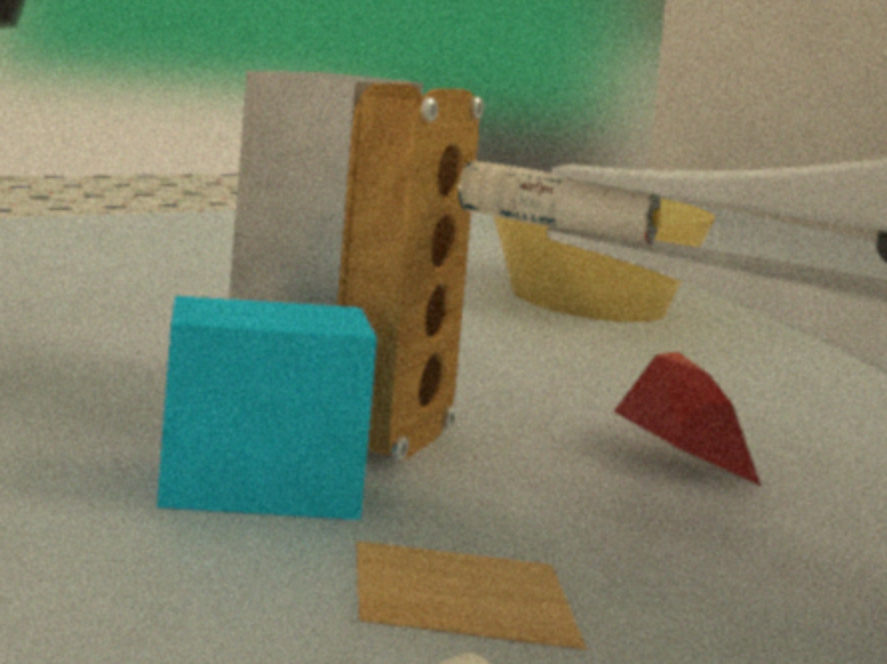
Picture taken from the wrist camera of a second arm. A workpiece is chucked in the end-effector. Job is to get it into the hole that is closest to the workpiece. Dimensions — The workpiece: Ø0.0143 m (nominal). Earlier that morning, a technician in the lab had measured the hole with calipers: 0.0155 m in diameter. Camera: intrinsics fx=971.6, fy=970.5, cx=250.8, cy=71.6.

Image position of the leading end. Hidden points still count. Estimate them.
[468, 185]

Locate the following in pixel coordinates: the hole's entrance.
[450, 171]

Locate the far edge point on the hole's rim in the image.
[461, 173]

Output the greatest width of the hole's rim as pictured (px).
54

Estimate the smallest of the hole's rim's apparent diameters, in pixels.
22

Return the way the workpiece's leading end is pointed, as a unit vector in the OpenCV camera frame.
[-0.80, -0.09, 0.59]

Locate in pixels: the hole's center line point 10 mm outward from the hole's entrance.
[483, 176]

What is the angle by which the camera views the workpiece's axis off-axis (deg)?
67

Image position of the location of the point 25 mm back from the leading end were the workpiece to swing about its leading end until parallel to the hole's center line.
[556, 200]

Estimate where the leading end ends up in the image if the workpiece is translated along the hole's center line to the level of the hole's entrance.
[445, 181]

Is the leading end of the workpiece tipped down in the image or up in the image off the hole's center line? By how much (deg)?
0°

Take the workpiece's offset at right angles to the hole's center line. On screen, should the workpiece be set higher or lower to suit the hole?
higher

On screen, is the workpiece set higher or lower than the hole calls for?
lower
